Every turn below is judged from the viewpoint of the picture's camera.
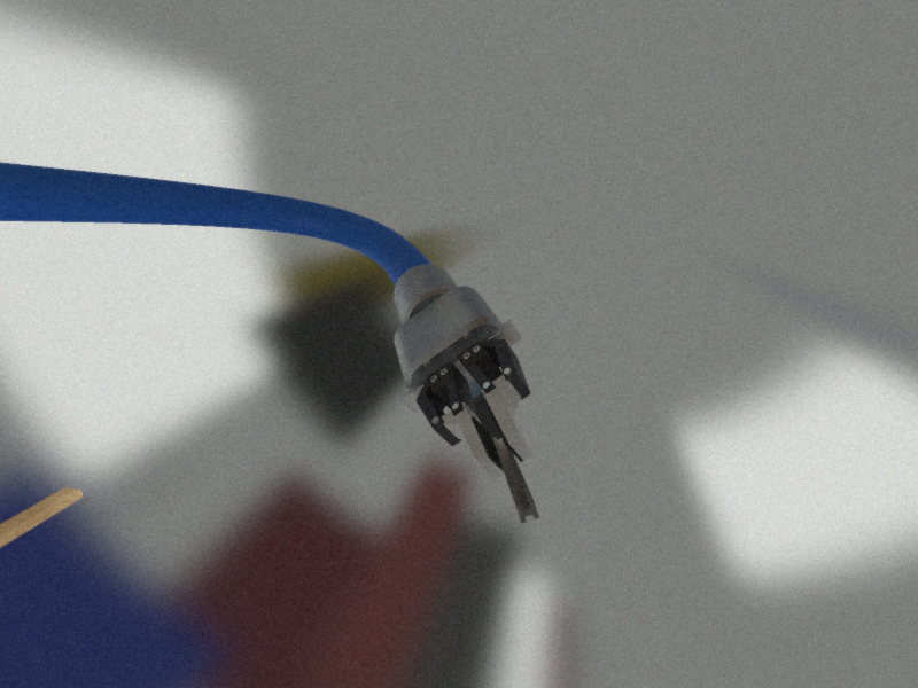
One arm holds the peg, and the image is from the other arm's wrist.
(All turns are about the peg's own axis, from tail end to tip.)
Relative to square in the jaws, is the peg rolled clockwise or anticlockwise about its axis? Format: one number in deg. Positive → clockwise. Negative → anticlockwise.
18
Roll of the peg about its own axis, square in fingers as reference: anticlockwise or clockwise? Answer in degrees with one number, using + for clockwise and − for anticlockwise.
18
